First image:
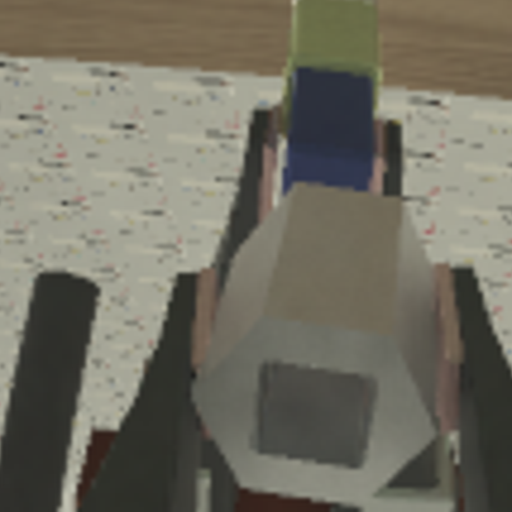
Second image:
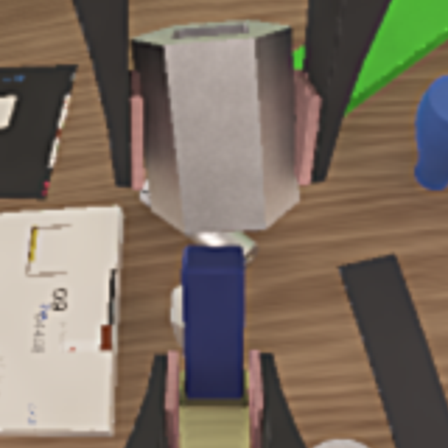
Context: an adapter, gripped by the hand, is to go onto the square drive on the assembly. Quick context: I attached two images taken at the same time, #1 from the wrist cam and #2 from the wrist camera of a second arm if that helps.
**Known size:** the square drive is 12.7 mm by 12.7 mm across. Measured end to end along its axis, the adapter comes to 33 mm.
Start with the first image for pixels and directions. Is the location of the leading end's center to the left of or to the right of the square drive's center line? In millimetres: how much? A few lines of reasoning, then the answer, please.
Leading end at [337, 268], square drive at [325, 190]
Gap along the axis ≈ 12.8 mm
Pushed straight on, it lands at [338, 224]
Its miss has a component of 13.6 px right
Scale that way ≈ 6.99 px/mm
Offset = 13.6 / 6.99 = 1.9 mm
Final answer: right, 1.9 mm

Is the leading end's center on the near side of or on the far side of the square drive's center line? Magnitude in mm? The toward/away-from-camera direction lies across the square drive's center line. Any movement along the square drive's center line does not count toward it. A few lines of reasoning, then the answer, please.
The first image: leading end at [337, 268], square drive at [325, 190]
The second image: leading end at [225, 206], square drive at [213, 255]
Let g be the gap along the axis, d the offset away from the first image's camera, and s the offset to the right in the first image
s ≈ 2.0 mm
In the first image it looks 10.4 mm out along the axis: 0.44 g + 0.9 d - 0.01 s = 10.4
In the second image it looks 9.2 mm out along the axis: 0.9 g - 0.44 d + 0.04 s = 9.2
Solving: g = 12.7 mm, d = 5.3 mm
Final answer: far side, 5.3 mm

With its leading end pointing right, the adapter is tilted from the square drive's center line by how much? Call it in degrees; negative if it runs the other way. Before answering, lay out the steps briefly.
Leading end at [337, 268]
30 mm back along its center line: [316, 398]
If it were straight, that would be at [334, 400]
The difference has a component of 18.4 px left
At about 8.82 px/mm, that's 18.4 / 8.82 = 2.1 mm
Its tail end leans asin(2.1 / 30) = 4° that way, so its leading end points right
Final answer: +4

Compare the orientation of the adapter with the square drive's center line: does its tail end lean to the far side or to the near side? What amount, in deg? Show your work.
If it were straight, the adapter would be seen about 30° from end-on
It's seen about 30° from end-on
Its tail end leans 30 - 30 = 0°
Final answer: 0°
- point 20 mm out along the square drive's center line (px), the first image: [322, 259]
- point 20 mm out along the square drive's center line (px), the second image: [212, 162]
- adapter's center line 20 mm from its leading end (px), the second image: [216, 104]
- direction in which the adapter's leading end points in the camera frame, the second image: [0.09, 0.82, 0.57]
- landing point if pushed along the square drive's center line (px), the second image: [225, 266]
